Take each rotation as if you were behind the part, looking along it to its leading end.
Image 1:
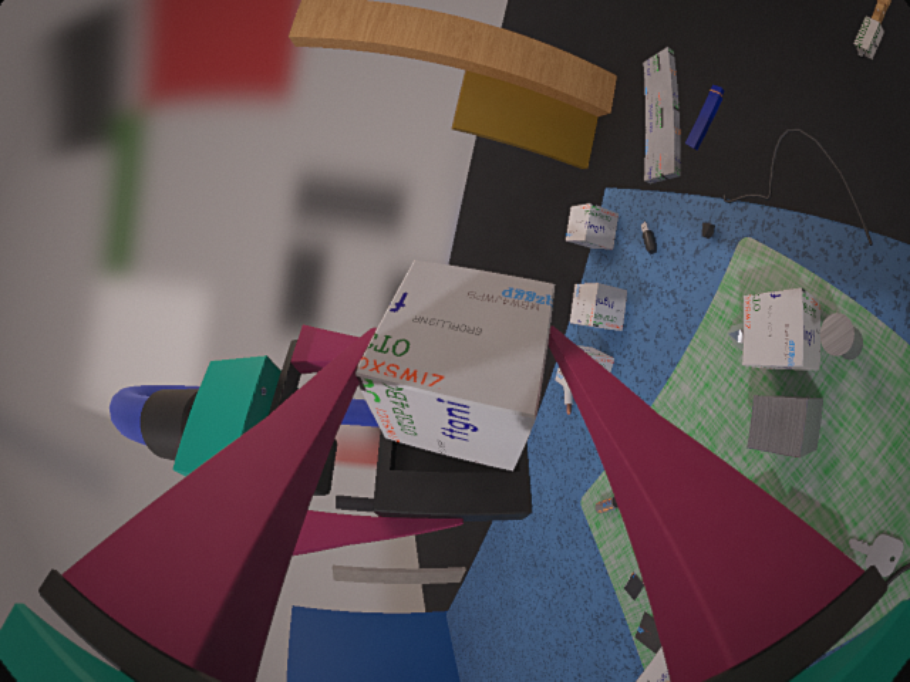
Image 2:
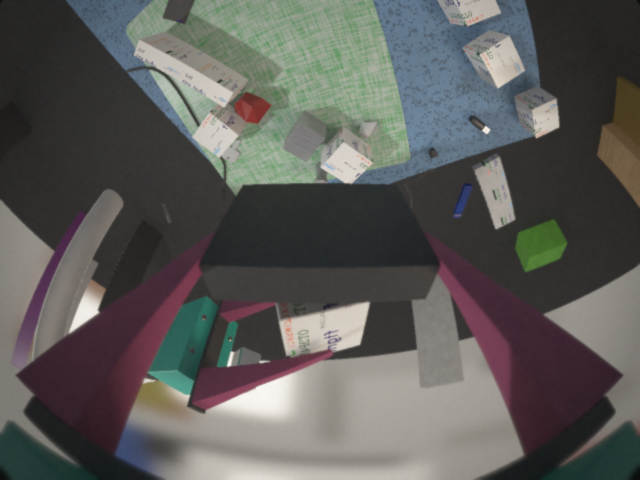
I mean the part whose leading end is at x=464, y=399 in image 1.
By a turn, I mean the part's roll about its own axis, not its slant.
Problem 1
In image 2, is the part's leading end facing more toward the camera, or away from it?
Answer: Toward
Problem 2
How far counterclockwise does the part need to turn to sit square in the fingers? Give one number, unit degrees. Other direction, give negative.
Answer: 15
